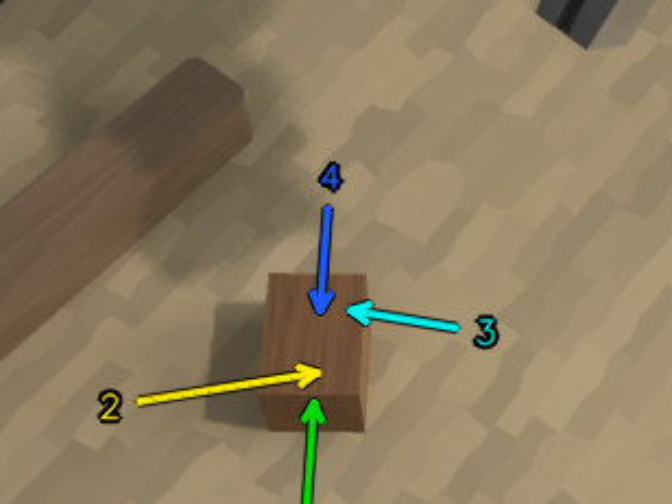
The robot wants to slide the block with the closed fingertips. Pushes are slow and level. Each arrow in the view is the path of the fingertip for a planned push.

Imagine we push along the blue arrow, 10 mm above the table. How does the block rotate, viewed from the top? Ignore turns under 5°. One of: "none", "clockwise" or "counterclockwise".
none
